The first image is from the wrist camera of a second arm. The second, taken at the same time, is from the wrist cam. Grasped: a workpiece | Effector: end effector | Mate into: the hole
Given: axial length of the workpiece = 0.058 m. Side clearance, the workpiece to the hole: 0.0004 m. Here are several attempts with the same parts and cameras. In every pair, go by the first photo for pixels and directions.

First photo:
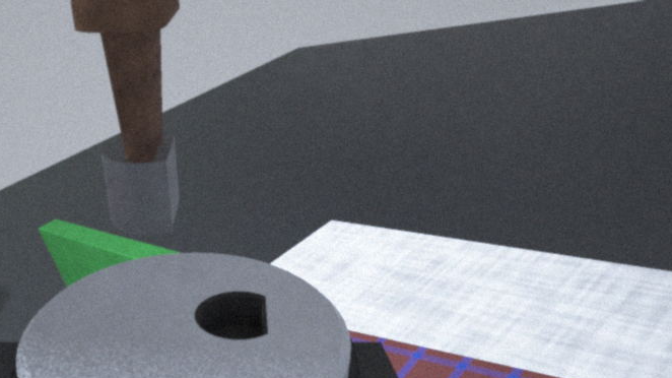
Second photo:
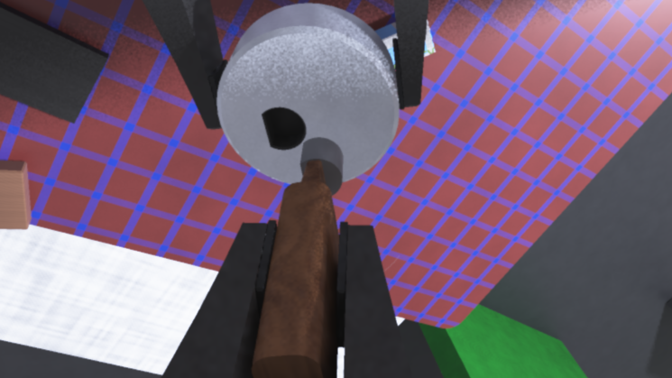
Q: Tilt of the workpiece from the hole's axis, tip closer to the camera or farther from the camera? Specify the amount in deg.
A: 1° farther

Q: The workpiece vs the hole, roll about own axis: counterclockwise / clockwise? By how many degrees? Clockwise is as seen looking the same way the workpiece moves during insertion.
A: 1° clockwise
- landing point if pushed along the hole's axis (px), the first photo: [160, 316]
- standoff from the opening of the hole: 14.4 mm

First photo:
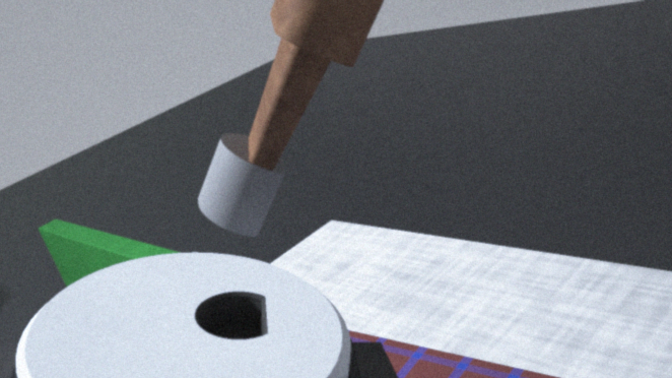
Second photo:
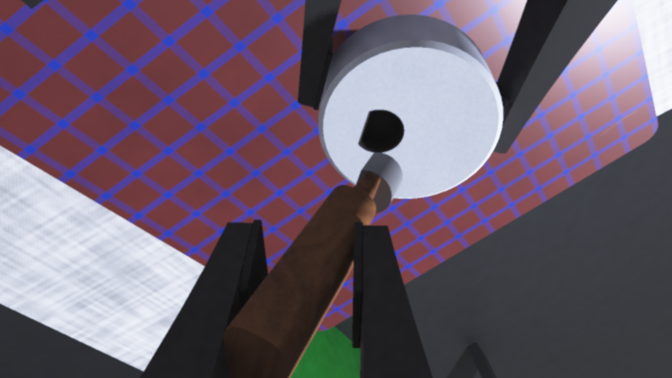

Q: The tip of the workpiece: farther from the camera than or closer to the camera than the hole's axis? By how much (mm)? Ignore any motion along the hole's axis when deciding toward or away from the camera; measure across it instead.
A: 1.7 mm farther

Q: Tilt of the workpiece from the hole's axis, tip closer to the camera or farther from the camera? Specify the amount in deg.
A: 1° farther

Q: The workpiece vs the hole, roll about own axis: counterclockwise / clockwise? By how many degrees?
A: 0°
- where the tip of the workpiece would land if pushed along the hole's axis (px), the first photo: [235, 307]
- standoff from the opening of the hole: 13.7 mm
